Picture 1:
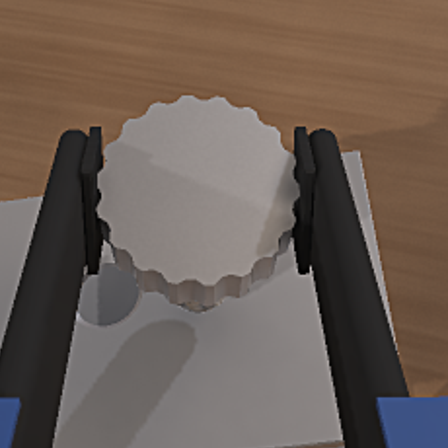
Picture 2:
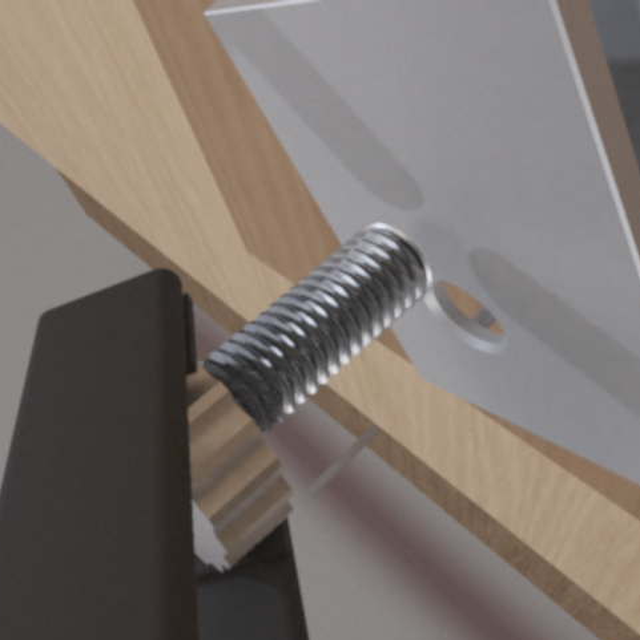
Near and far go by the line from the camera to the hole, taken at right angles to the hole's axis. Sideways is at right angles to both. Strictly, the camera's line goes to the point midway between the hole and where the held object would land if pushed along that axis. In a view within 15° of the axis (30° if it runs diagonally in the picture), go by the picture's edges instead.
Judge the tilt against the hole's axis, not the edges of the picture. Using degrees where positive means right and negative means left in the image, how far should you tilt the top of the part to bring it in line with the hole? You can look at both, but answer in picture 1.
-6°
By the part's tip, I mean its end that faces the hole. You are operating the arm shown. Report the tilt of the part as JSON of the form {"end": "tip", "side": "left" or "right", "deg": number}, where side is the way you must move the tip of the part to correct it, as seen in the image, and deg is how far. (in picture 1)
{"end": "tip", "side": "right", "deg": 6}
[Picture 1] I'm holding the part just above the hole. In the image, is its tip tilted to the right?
No
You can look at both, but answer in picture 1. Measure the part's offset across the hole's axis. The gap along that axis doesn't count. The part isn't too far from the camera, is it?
No, it isn't.
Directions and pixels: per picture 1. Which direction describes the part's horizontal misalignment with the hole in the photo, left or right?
Right
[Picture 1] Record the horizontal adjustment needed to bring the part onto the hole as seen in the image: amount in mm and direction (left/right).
21.1 mm left
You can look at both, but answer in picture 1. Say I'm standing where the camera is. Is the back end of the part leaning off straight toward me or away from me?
Toward
